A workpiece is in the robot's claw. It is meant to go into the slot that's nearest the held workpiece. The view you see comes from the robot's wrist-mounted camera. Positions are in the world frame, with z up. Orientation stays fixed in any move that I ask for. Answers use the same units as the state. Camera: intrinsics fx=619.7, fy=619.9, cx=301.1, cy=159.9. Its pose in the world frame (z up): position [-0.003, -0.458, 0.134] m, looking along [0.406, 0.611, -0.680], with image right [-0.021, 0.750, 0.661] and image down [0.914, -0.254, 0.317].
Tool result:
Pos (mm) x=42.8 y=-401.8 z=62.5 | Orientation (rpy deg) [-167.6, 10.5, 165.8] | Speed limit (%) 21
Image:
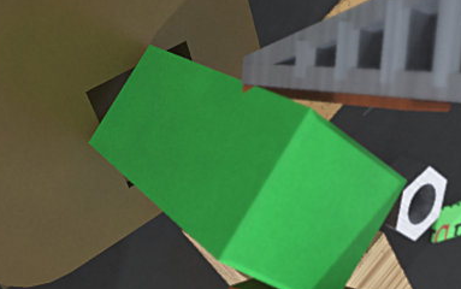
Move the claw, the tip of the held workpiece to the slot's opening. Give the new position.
x=42.4 y=-401.9 z=60.3

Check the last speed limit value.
21%
